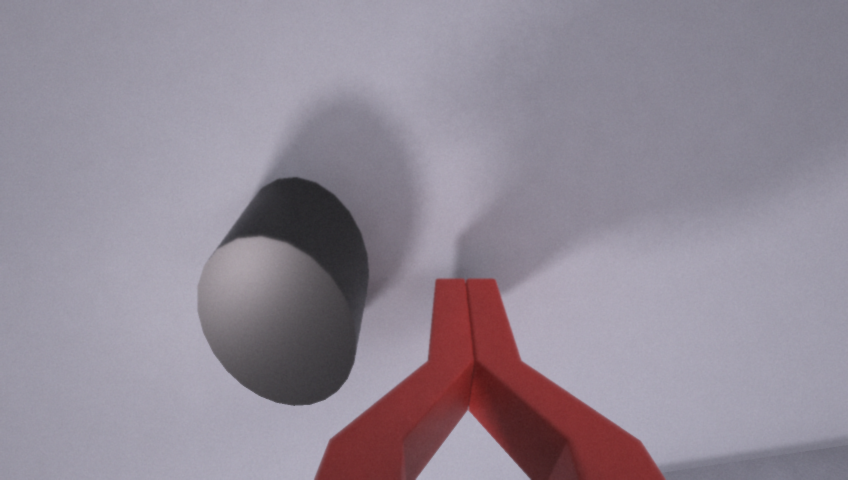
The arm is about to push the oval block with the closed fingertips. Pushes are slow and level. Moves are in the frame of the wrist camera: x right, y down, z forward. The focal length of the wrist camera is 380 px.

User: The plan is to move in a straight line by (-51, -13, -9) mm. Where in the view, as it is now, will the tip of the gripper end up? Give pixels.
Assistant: (260, 260)

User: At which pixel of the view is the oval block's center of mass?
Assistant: (295, 300)

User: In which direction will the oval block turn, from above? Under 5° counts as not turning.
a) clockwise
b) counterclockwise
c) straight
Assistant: b

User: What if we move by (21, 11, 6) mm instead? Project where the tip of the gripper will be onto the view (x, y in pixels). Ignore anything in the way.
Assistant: (535, 340)
